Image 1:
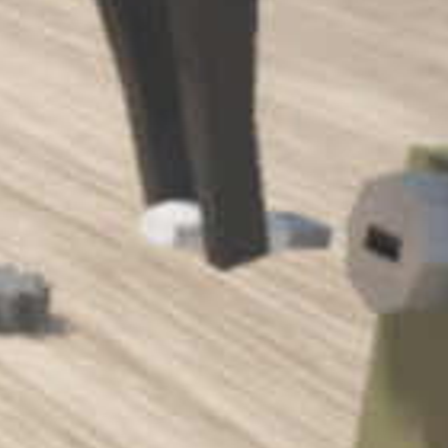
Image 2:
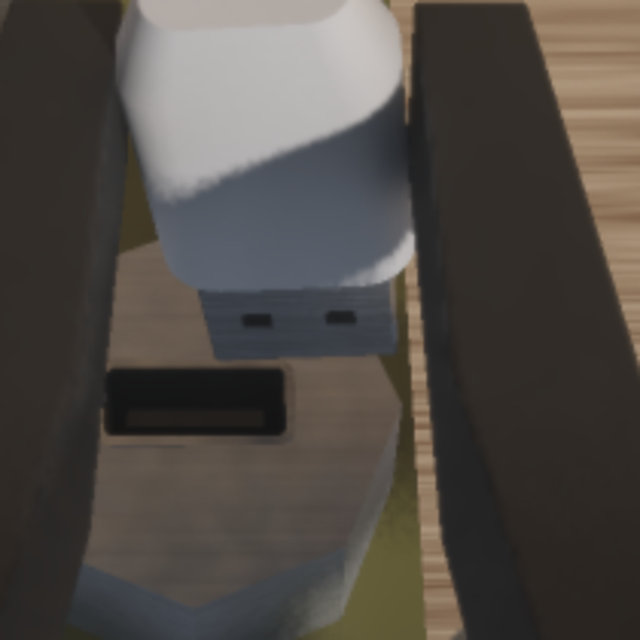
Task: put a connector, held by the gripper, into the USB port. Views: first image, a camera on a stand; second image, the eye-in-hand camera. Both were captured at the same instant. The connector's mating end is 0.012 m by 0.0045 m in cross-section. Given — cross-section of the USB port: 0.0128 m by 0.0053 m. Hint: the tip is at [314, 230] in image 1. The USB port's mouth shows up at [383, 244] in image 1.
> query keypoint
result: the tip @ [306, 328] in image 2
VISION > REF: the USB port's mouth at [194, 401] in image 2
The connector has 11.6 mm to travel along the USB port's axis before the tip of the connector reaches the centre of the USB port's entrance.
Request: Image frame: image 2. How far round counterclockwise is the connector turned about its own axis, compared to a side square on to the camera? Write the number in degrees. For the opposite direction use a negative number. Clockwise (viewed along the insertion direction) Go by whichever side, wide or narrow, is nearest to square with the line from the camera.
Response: -8.9
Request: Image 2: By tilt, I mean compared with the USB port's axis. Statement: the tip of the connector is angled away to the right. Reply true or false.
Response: true
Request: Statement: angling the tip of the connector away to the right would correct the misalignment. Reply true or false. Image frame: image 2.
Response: false
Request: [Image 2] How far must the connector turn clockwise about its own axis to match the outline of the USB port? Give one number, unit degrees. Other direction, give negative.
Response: -0.8
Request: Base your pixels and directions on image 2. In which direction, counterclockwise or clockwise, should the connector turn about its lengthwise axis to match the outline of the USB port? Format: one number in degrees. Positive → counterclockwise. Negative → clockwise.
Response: 0.8
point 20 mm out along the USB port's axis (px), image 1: [298, 241]
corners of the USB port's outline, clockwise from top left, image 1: [368, 222], [403, 239], [398, 265], [363, 248]
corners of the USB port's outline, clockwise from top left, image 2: [105, 367], [285, 367], [286, 436], [102, 436]
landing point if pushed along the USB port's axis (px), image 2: [303, 406]
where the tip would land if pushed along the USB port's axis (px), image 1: [362, 232]
